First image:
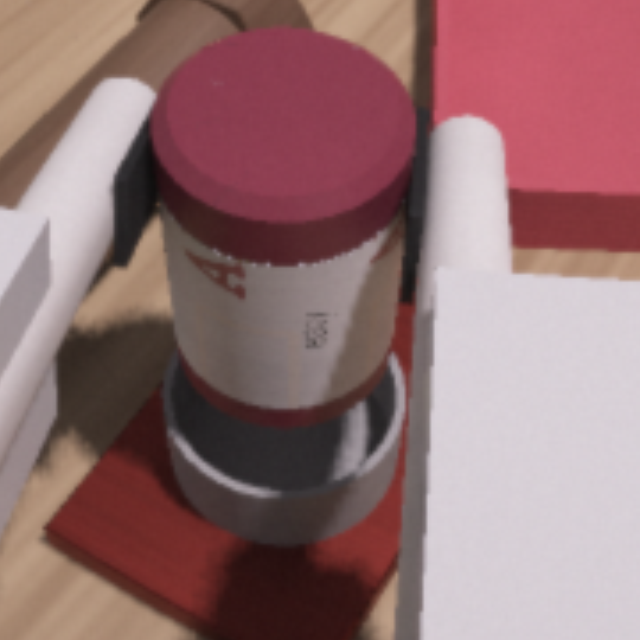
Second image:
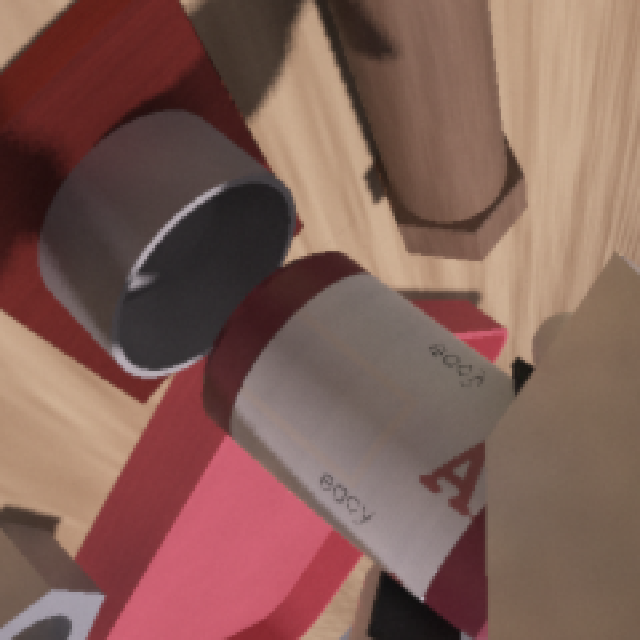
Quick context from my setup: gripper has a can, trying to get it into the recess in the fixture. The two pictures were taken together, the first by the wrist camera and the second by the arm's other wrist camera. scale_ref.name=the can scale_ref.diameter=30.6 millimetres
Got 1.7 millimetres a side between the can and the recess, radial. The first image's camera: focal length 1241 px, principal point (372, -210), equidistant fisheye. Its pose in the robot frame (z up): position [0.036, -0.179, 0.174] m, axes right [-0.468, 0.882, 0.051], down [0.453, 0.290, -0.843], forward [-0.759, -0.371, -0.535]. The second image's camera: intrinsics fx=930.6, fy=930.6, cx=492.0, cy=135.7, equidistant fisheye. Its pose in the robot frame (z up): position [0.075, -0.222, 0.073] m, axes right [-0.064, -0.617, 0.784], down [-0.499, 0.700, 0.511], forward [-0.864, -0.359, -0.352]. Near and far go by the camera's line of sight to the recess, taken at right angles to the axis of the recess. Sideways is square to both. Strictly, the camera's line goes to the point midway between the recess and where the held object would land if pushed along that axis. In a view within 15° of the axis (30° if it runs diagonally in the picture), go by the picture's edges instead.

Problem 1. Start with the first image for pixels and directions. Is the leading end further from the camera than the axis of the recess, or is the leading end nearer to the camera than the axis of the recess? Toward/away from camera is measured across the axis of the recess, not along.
Further
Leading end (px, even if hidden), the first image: (284, 343)
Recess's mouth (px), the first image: (283, 392)
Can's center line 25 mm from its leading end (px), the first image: (283, 241)
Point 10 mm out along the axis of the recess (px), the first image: (283, 359)
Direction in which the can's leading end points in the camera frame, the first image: [-0.05, 0.84, 0.53]
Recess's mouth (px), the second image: (208, 280)
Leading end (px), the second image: (271, 331)
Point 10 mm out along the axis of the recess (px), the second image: (254, 320)
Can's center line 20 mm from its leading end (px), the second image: (376, 417)
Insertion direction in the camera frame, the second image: [-0.78, -0.51, 0.35]
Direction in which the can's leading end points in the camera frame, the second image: [-0.79, -0.51, 0.35]
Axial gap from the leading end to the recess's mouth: 12.6 mm
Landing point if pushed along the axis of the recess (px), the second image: (213, 280)
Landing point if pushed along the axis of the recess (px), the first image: (284, 385)
